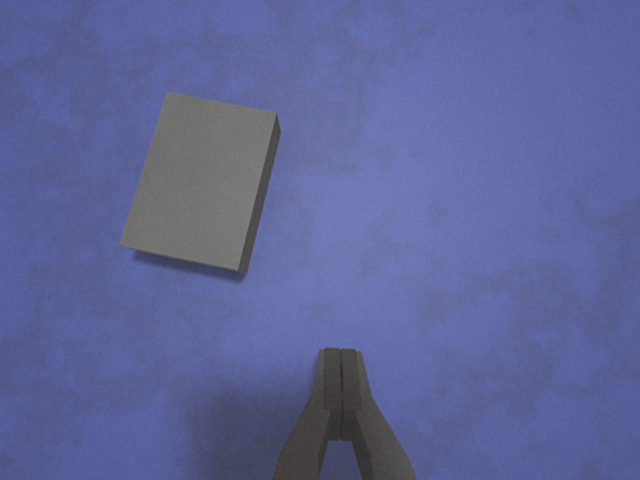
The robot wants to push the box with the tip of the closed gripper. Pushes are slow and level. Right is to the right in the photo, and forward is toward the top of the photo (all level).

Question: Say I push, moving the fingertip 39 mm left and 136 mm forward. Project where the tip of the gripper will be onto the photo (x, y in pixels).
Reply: (262, 88)

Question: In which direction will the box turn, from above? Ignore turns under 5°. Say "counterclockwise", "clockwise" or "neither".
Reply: counterclockwise
